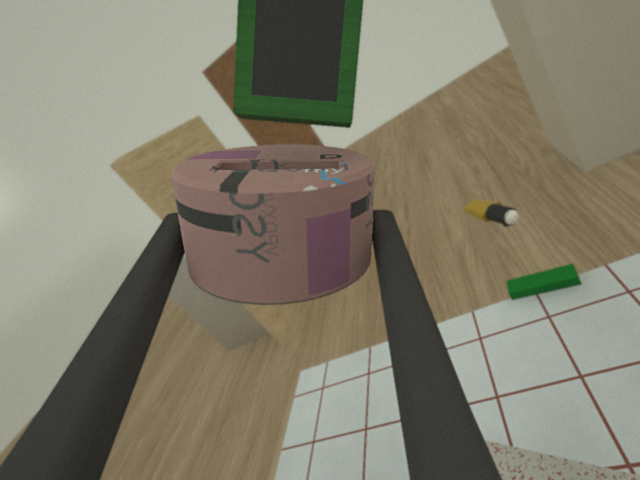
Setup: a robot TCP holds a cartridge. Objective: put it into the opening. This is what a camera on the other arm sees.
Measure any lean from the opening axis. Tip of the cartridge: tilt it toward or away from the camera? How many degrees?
Away, 14°

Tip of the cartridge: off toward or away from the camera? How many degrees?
Toward, 14°

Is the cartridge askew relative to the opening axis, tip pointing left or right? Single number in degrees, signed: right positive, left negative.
-7

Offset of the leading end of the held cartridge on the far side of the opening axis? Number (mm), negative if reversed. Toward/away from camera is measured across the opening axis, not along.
+3.1

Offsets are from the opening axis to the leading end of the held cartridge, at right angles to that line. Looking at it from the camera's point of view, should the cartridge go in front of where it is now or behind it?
front

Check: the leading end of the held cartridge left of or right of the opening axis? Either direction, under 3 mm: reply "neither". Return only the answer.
right

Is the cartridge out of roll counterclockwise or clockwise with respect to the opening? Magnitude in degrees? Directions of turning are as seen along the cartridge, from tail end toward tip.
2° clockwise

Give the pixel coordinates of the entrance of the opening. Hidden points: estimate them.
(279, 164)

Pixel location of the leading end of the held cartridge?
(294, 121)

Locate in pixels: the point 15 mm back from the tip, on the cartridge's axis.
(298, 62)

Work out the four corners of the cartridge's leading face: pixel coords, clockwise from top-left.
(232, 113), (352, 123), (350, 128), (241, 119)

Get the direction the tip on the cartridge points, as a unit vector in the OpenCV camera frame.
[-0.08, 0.99, 0.15]

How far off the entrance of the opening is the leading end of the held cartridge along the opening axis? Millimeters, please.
10.9 mm

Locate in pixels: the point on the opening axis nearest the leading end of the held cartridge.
(276, 122)

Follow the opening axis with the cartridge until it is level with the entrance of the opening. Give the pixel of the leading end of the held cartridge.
(296, 161)

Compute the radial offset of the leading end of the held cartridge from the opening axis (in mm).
5.7
